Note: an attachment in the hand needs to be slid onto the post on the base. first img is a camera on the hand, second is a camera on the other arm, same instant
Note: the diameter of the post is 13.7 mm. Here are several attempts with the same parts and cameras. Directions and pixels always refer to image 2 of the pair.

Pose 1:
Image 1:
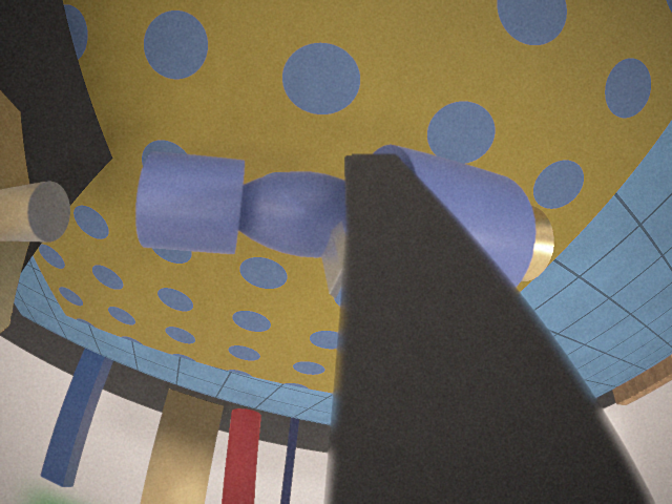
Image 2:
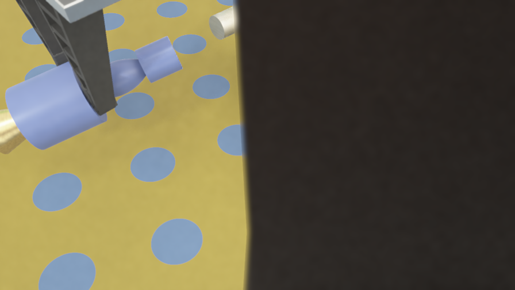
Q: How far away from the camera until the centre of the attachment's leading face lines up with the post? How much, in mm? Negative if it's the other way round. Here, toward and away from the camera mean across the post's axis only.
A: -3.9
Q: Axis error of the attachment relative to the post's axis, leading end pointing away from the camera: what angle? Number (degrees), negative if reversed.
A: -23.8
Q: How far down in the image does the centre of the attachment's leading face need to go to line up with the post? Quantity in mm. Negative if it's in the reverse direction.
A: -2.3
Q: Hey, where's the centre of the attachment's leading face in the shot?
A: [175, 52]
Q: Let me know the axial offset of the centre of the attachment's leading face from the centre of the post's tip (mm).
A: 27.0 mm

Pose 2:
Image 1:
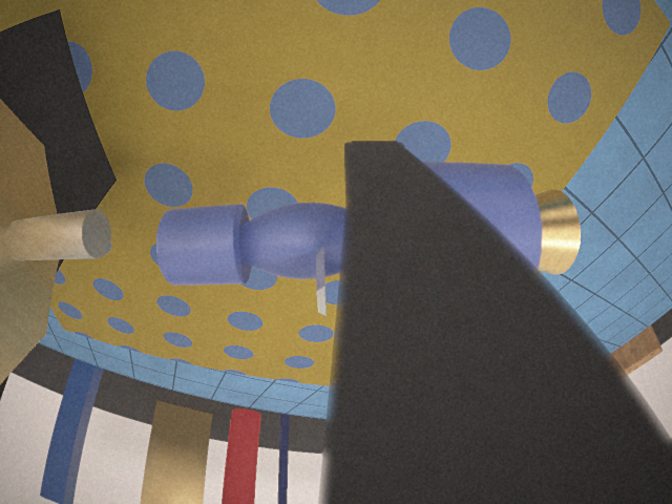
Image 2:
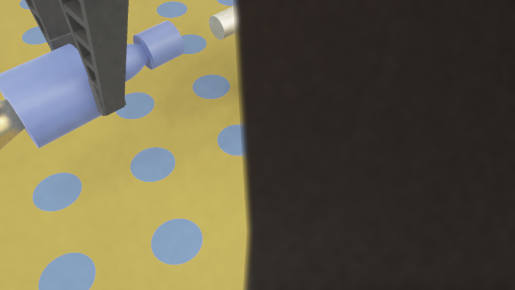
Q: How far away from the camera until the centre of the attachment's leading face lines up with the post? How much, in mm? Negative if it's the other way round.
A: -0.3
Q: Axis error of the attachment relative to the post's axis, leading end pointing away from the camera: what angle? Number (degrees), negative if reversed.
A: -1.6
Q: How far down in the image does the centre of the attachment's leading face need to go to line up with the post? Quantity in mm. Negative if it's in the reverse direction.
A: 4.6
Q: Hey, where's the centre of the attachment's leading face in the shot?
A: [174, 37]
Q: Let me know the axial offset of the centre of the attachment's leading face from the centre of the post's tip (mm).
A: 25.6 mm

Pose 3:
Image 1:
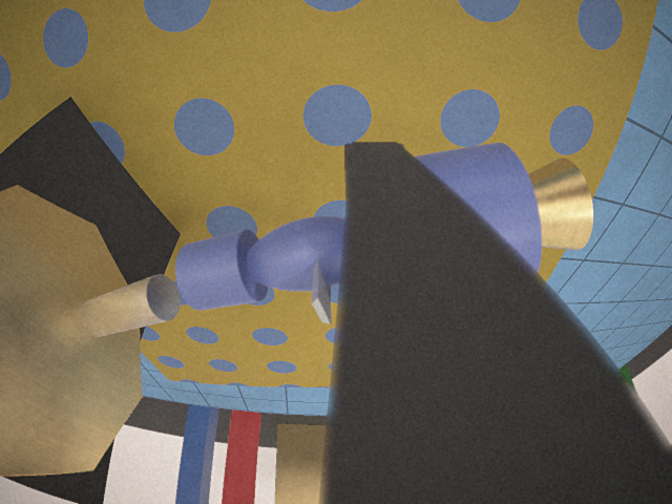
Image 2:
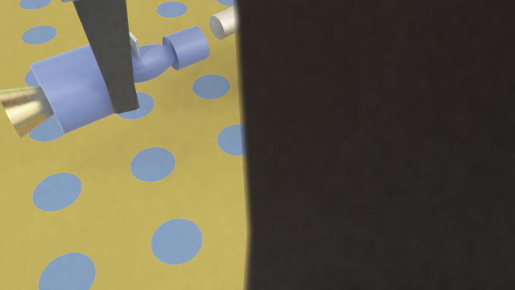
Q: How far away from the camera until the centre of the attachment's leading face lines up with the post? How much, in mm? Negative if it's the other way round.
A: -3.0
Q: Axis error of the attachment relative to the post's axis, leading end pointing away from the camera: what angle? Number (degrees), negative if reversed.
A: -5.6
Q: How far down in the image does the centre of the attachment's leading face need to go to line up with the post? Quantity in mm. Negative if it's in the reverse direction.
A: -3.3
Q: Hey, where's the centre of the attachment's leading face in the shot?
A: [201, 42]
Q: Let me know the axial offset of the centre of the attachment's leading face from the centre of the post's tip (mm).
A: 11.0 mm
